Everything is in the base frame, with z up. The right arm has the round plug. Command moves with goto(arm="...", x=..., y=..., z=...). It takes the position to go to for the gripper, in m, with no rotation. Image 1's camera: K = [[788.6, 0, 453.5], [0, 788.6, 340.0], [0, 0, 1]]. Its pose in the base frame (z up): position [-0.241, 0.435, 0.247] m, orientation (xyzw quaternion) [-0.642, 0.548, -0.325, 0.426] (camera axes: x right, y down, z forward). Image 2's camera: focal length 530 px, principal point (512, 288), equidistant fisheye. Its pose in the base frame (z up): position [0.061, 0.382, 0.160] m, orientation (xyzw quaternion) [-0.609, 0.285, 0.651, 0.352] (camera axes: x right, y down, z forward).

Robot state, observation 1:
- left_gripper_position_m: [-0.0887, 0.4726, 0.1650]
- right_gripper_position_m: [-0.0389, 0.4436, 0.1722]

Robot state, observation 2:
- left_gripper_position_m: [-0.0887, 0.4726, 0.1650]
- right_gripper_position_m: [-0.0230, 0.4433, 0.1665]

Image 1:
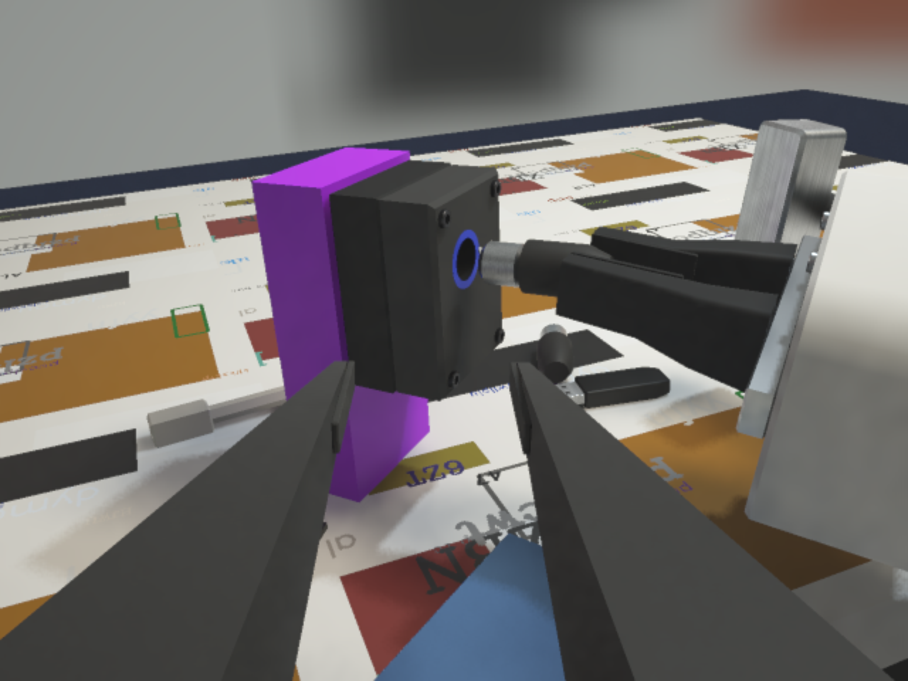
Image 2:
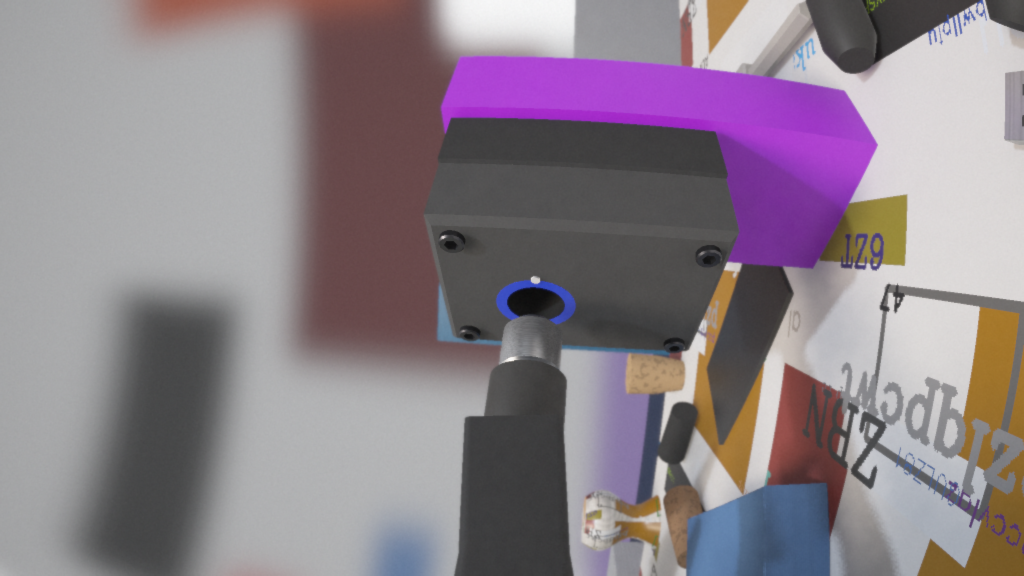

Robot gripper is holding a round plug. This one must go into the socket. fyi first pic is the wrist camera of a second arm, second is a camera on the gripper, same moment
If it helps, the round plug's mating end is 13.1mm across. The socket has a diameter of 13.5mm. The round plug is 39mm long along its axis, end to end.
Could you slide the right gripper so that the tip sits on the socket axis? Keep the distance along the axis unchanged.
goto(arm="right", x=-0.0229, y=0.4433, z=0.1665)
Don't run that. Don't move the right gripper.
goto(arm="right", x=-0.0230, y=0.4433, z=0.1665)
